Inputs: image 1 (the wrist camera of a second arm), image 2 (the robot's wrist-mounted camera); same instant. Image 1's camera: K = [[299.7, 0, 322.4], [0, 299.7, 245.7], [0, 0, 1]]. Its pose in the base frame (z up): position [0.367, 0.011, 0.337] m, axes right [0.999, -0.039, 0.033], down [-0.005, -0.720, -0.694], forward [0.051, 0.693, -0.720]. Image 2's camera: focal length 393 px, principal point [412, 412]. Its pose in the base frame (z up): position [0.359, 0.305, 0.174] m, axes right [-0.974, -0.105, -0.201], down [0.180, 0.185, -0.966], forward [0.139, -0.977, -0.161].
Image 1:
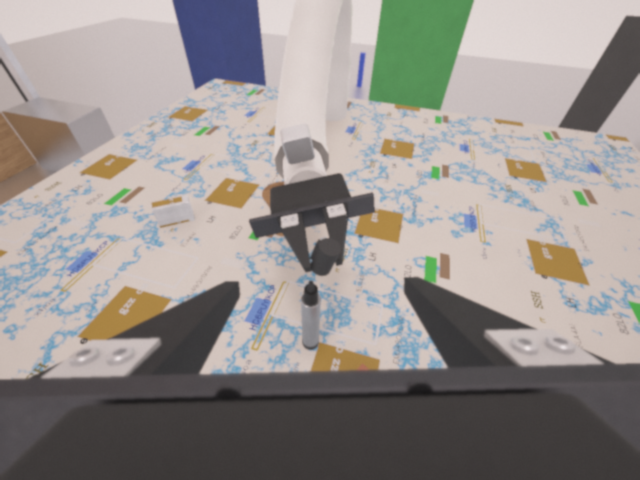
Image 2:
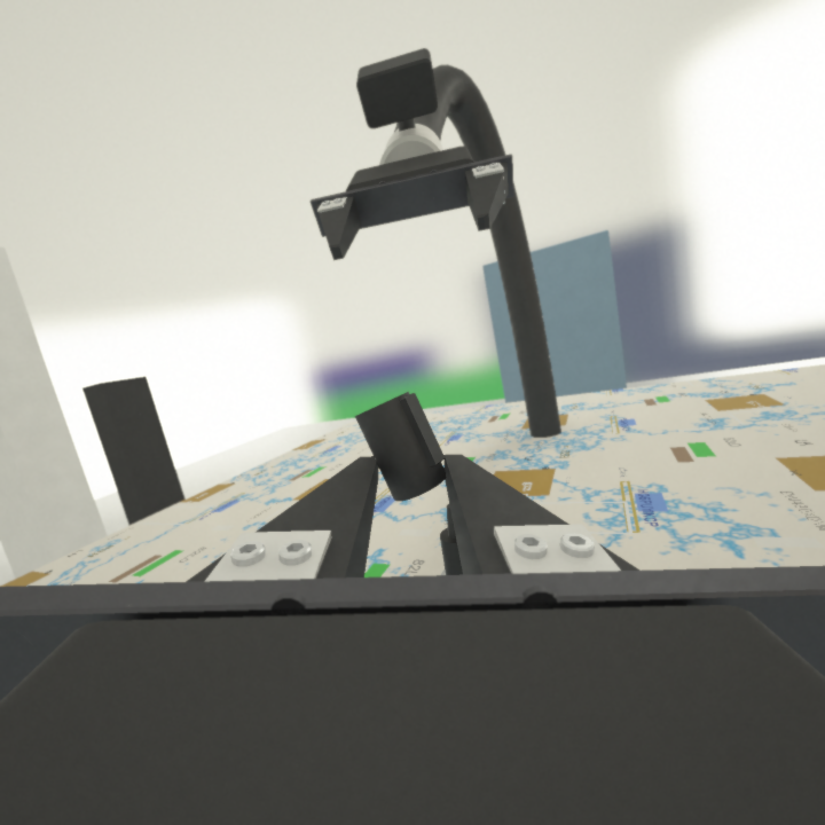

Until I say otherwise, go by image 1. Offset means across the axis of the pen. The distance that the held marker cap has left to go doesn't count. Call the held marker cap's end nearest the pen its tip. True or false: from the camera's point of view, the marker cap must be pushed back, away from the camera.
False
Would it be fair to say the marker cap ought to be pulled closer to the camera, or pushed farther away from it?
pulled
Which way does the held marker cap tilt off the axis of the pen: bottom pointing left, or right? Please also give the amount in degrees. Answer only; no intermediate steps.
left, 14°
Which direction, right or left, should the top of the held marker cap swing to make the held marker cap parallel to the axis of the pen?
left
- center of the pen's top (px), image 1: [311, 282]
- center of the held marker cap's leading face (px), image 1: [320, 267]
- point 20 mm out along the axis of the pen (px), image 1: [311, 268]
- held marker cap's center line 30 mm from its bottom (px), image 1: [330, 246]
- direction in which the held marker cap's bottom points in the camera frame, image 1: [-0.27, 0.62, 0.74]
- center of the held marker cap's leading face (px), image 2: [420, 487]
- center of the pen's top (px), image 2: [452, 505]
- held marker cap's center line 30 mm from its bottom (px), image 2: [382, 404]
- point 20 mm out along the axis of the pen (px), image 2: [441, 450]
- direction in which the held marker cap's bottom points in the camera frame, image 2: [0.42, 0.91, 0.05]
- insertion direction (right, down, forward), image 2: [0.20, 0.97, 0.16]
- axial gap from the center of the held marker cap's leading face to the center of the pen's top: 11.2 mm
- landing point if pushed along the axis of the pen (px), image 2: [427, 518]
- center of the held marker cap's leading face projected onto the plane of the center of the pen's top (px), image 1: [320, 275]
